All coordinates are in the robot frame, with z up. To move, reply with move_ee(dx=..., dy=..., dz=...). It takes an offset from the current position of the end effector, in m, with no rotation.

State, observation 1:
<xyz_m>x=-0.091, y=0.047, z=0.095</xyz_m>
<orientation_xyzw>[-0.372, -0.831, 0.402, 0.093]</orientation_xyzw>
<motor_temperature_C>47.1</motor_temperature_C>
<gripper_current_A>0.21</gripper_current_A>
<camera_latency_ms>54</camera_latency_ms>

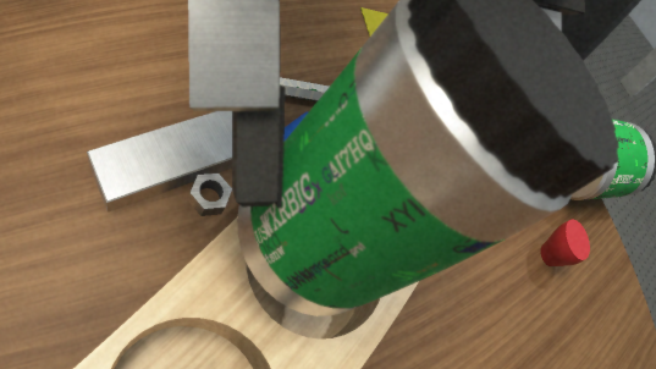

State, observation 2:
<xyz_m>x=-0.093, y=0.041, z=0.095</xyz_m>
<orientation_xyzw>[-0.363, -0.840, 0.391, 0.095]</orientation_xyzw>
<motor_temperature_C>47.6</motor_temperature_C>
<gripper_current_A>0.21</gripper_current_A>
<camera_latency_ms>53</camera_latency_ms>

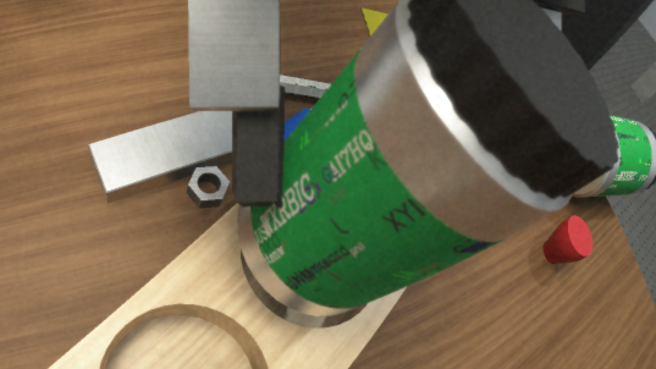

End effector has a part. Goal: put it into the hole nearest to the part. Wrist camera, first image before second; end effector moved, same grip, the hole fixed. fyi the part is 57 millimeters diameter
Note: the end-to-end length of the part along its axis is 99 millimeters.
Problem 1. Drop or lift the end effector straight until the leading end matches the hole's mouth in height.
move_ee(dx=0.000, dy=0.000, dz=-0.019)

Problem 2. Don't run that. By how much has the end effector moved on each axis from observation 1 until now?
x=-0.002, y=-0.006, z=0.000

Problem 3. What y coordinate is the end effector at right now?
0.041 m
